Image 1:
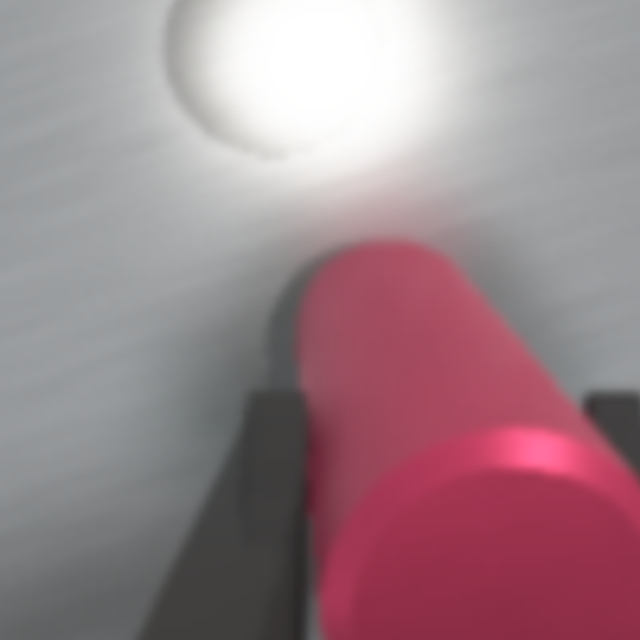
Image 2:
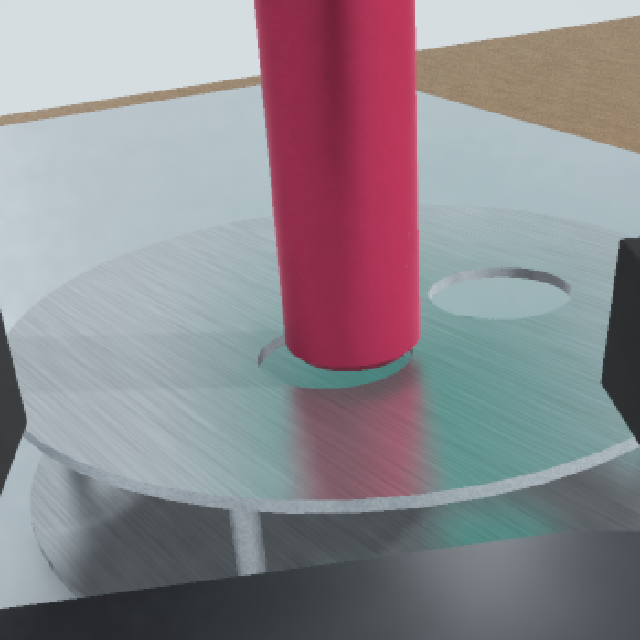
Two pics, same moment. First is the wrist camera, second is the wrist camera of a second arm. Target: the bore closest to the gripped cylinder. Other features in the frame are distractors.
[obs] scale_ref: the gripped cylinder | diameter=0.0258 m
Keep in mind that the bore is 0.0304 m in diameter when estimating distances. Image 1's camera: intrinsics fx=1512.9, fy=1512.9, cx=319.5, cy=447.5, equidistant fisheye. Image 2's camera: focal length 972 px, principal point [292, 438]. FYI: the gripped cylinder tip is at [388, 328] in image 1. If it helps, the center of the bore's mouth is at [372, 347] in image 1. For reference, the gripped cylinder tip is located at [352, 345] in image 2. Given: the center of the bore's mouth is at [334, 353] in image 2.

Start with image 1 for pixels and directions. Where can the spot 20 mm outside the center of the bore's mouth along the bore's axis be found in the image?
[377, 376]
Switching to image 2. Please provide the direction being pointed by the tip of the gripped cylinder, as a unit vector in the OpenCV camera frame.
[0.08, 0.85, 0.52]
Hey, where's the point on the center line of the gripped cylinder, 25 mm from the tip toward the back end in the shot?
[345, 220]
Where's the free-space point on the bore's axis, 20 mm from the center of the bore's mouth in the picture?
[327, 255]
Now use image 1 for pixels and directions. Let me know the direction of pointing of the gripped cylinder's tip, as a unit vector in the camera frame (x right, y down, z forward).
[-0.03, -0.26, 0.97]
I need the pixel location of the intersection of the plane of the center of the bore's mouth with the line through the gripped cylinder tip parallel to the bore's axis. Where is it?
[388, 326]
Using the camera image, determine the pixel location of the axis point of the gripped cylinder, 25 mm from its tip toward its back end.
[403, 364]
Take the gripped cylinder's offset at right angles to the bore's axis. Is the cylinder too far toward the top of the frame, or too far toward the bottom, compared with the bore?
Too far toward the top
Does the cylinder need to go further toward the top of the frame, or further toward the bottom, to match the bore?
Further toward the bottom
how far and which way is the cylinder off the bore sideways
2.2 mm right
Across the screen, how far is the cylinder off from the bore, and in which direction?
2.2 mm to the right
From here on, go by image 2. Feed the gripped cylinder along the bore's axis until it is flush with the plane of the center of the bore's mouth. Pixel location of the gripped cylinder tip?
[353, 354]
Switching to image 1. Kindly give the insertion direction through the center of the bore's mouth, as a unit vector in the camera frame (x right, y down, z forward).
[0.00, -0.25, 0.97]
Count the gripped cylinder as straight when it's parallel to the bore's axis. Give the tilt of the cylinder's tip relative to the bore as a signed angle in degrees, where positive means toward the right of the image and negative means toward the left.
-2°
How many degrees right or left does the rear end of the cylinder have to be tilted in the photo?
2° left.
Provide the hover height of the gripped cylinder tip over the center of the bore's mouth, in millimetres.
2.0
